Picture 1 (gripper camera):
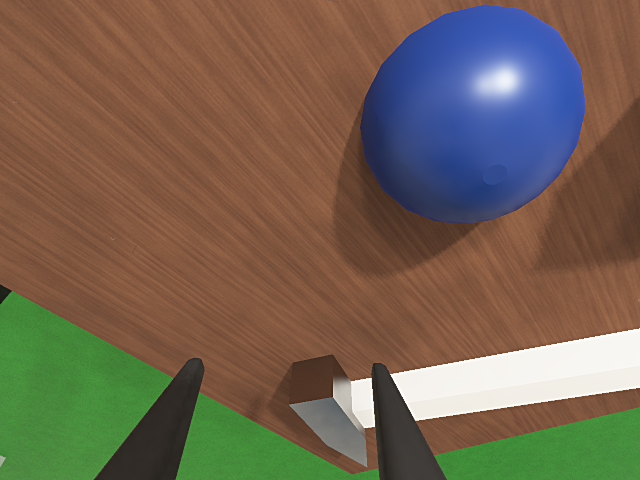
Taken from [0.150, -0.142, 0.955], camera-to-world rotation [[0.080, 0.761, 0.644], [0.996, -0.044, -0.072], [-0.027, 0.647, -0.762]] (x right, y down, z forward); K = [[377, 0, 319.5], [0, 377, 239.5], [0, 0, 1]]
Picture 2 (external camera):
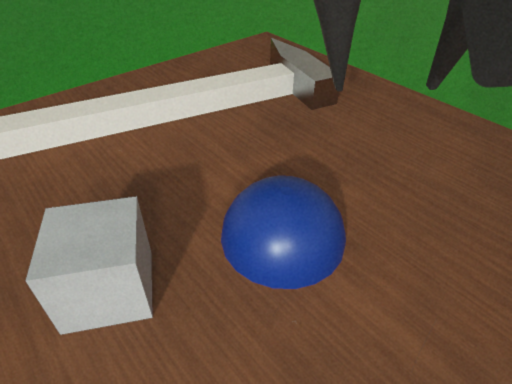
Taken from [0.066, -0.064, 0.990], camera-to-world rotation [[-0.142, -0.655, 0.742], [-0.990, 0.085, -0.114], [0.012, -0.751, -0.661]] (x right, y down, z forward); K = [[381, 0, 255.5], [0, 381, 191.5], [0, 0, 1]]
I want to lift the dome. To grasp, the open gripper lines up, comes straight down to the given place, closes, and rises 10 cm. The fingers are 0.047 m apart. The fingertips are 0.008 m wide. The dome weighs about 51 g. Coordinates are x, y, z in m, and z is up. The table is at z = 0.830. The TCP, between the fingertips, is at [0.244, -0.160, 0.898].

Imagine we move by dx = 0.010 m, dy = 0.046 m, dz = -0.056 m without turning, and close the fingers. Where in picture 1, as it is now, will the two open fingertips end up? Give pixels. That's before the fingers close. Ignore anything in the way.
[359, 250] and [478, 253]

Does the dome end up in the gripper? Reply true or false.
false

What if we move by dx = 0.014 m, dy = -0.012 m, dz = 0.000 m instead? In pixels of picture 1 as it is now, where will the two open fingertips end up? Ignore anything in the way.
[176, 390] and [330, 394]

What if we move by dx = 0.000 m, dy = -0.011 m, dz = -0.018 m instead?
[183, 314] and [332, 318]

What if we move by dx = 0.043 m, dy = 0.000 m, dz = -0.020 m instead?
[247, 378] and [366, 381]

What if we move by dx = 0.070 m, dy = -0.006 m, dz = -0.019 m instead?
[245, 413] and [352, 416]
